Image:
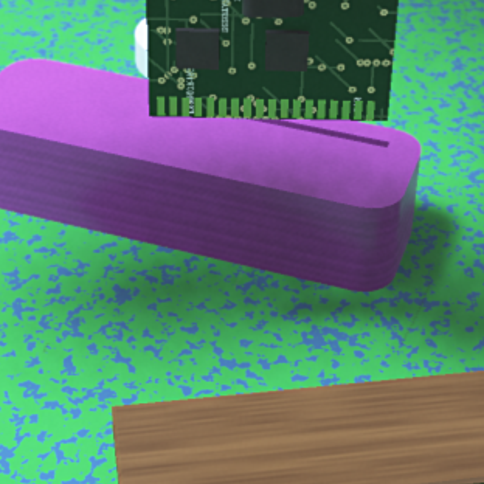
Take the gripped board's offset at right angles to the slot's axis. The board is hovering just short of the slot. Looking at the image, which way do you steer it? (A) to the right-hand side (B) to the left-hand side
A
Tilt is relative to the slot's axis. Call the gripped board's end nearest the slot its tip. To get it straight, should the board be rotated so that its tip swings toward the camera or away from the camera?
Toward the camera
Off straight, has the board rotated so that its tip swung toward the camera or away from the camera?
Away from the camera
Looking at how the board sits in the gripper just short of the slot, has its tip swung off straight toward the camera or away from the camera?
Its tip has swung 2° away from the camera.
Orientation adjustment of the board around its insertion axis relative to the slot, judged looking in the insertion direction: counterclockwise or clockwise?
clockwise
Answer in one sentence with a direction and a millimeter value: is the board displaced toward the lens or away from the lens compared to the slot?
It is displaced 41.4 mm toward the lens.
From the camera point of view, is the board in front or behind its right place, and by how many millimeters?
In front, 41.4 mm
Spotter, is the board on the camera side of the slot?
Yes
